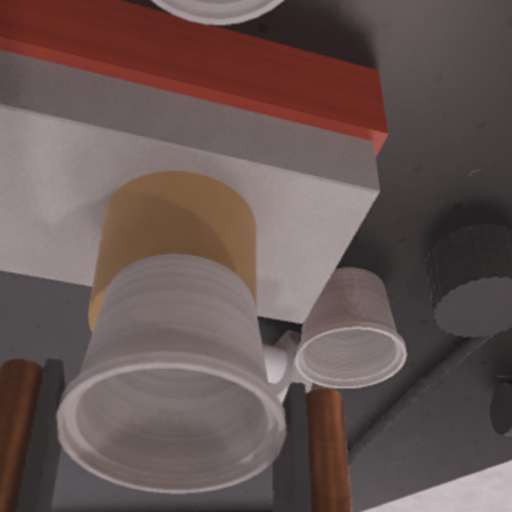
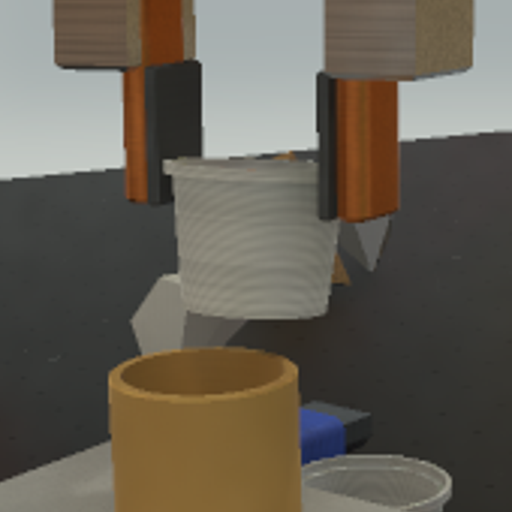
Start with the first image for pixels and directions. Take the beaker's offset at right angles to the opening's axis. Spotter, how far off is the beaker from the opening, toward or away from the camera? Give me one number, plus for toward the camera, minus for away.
+15.4 mm

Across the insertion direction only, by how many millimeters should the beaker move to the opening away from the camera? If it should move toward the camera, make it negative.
+15.4 mm

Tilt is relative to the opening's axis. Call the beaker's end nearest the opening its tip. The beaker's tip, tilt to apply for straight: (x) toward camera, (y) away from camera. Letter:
x

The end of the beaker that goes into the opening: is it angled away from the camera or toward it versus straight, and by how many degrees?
Away from the camera, 6.9°

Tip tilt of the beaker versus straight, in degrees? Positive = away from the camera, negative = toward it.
+6.9°

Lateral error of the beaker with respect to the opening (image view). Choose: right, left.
Right
